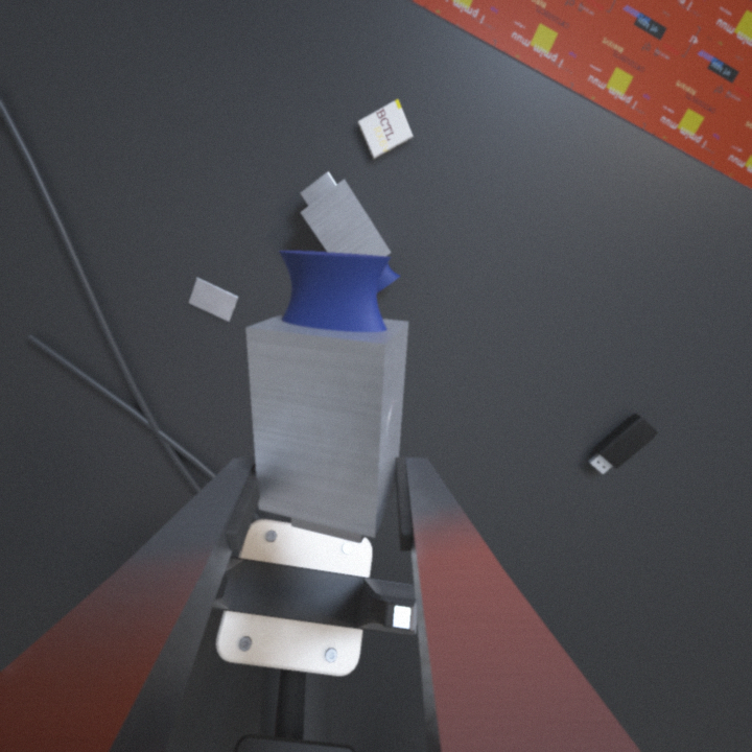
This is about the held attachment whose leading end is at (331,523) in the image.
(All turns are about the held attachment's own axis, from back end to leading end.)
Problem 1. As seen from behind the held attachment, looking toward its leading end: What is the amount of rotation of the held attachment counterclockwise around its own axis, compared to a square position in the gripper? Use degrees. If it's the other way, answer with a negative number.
-16
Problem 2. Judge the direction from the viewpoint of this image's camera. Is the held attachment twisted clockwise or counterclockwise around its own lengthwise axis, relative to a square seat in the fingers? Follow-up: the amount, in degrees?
16° clockwise
